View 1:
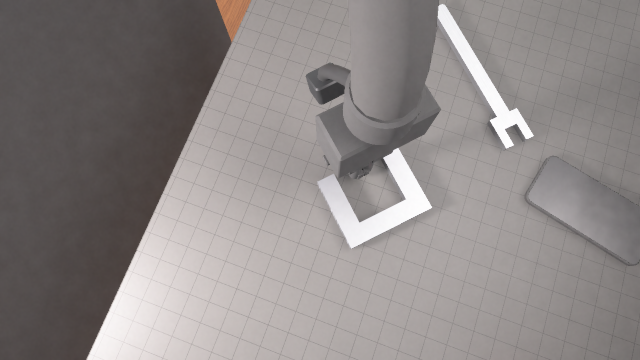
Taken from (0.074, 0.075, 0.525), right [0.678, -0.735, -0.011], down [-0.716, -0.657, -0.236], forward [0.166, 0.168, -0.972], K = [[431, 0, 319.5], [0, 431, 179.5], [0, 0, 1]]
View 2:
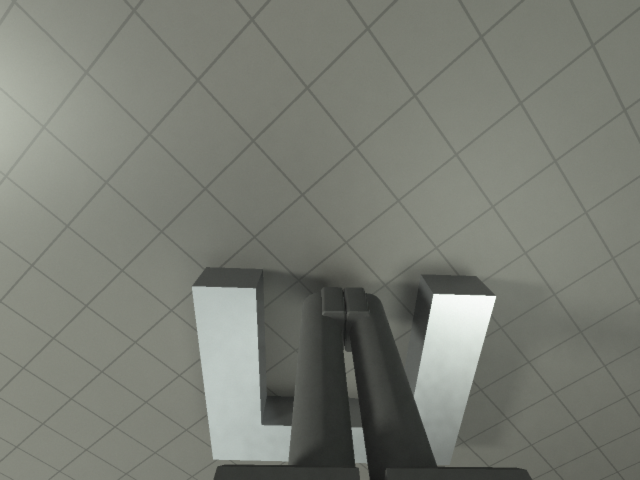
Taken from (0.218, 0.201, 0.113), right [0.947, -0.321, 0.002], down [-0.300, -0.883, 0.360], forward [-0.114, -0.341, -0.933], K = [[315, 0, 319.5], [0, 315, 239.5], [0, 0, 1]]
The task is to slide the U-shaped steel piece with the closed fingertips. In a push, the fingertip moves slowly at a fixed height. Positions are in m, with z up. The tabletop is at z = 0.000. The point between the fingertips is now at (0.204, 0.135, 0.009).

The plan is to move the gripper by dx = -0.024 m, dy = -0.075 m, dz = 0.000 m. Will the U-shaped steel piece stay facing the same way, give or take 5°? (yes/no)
yes

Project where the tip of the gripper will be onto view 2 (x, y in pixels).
(340, 447)
